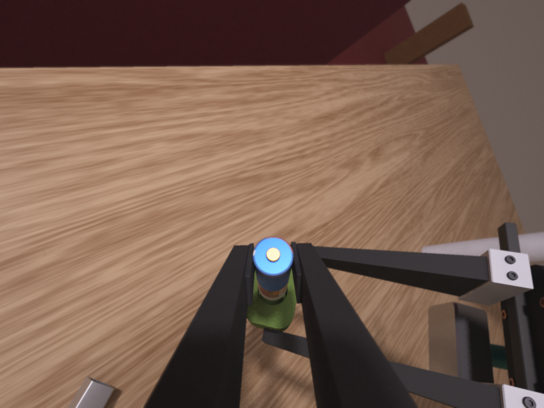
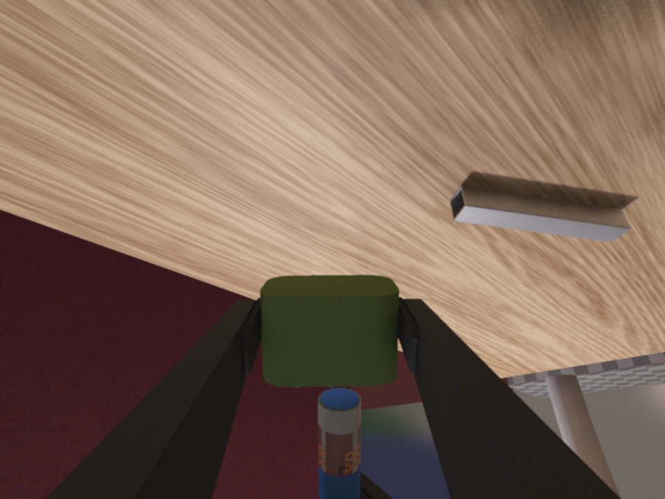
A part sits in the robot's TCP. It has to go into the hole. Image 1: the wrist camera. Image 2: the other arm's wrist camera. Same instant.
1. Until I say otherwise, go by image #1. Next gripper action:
It's lined up and straight, so slide it straight in.
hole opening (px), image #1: [272, 289]
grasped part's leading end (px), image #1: [272, 285]
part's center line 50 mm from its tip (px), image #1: [273, 255]
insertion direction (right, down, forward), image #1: [0.01, 0.46, 0.89]
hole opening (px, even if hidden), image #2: [338, 364]
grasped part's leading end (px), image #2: [339, 398]
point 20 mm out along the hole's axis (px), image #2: [338, 420]
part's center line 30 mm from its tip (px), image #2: [339, 479]
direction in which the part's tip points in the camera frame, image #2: [0.00, -0.99, -0.14]
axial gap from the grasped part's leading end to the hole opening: 11.8 mm
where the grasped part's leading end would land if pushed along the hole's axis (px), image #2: [339, 364]
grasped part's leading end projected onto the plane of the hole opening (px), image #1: [272, 290]
